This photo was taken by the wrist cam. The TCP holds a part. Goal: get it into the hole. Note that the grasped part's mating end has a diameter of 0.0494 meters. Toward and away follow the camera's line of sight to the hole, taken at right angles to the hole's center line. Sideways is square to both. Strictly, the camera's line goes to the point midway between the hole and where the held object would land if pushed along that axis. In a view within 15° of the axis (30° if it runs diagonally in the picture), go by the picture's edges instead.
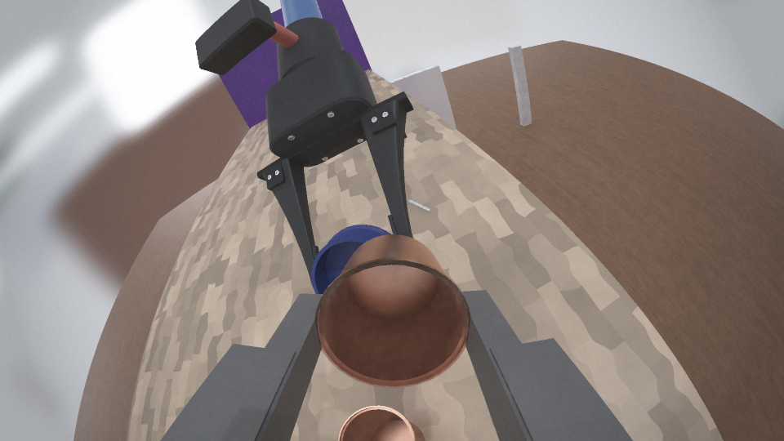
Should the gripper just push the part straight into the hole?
Not yet. Swing the part's back end 7 deg left and 4 deg farther from the camera, pivoting on its leading end. Move the part 17.5 mm left and 18.9 mm farther from the camera. Then slide it straight in.
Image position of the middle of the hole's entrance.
(355, 283)
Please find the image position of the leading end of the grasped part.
(392, 281)
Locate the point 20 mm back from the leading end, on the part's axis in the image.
(392, 299)
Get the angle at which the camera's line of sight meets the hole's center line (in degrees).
30
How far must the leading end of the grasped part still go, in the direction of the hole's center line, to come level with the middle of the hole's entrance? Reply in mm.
13.7 mm
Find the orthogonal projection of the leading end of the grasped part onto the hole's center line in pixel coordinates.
(348, 294)
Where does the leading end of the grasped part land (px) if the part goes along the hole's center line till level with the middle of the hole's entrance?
(396, 270)
